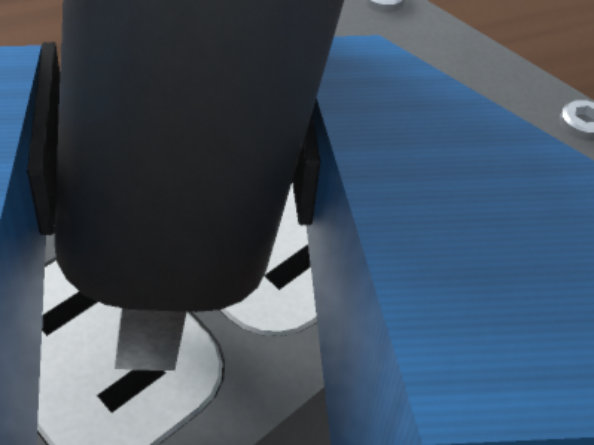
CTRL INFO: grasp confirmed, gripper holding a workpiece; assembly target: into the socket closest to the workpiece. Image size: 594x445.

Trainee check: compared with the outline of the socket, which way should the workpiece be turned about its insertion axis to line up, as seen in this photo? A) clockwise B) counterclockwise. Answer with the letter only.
B
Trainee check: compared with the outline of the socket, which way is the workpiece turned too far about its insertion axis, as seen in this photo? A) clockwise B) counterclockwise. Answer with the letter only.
A
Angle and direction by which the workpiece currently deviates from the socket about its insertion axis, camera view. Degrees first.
37° clockwise
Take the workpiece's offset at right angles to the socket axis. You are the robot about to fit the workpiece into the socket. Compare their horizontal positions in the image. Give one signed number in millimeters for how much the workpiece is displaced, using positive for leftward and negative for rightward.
-5 mm
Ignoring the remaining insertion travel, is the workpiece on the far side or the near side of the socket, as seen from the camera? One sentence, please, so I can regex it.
It is on the near side.
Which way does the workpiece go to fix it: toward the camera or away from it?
Away from the camera, 1 mm.
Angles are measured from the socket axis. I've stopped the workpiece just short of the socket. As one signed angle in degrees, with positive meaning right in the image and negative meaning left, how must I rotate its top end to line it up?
-8°
